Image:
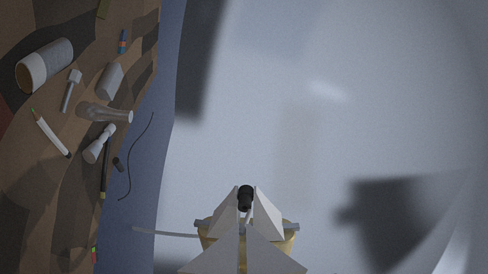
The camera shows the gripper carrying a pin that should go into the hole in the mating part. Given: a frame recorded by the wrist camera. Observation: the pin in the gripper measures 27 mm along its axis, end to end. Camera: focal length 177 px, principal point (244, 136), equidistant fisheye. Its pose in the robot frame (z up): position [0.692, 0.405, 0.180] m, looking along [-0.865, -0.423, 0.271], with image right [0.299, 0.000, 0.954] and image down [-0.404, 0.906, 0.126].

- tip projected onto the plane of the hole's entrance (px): (250, 209)
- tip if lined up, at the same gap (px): (244, 208)
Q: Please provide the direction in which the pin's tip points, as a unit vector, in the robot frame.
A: [-0.54, -0.70, 0.46]
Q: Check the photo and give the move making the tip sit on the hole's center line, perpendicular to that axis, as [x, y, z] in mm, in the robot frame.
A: [-0.2, -1.8, -5.2]
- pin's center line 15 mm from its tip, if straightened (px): (249, 223)
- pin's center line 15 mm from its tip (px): (245, 223)
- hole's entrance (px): (244, 207)
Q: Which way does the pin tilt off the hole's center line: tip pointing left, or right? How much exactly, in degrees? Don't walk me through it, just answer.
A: right, 12 degrees
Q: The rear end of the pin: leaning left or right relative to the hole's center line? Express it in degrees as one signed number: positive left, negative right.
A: 12
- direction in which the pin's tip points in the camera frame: [0.28, -0.36, 0.89]
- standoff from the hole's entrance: 0.8 mm
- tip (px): (250, 210)
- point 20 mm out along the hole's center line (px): (242, 225)
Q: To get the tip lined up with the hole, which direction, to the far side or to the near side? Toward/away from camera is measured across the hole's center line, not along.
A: near side
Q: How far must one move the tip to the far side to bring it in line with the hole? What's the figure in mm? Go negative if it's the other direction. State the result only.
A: -2.0
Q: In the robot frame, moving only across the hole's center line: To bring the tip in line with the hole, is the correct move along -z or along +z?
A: -z
